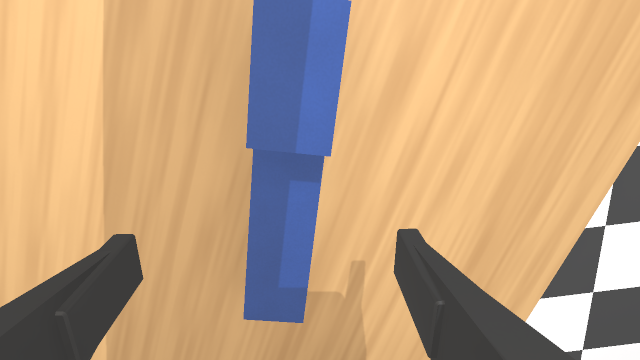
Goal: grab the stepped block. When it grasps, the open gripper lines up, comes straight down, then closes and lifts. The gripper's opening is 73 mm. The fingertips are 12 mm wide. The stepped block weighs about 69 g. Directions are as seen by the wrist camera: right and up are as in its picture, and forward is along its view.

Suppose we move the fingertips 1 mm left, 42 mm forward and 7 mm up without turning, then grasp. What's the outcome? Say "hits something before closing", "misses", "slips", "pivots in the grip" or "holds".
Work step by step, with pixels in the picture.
Open fingertips: (188, 217) and (370, 214)
Their height above the table: 10 mm
Way in: clear.
The fingers overlap it by 8 mm from their tips.
Width at the pads: 26 mm
Once gripped, the pads press on it about 5° from head-on.
Weight: about 69 g
Center of mass: (289, 154), 27 mm horizontally from the middle of where it's gripped
The pads can hold that.
Answer: holds

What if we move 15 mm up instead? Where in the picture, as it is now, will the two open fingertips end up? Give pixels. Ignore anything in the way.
(140, 204) and (394, 200)

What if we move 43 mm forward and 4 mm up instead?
(193, 224) and (373, 221)

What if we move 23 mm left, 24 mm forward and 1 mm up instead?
(108, 239) and (317, 234)
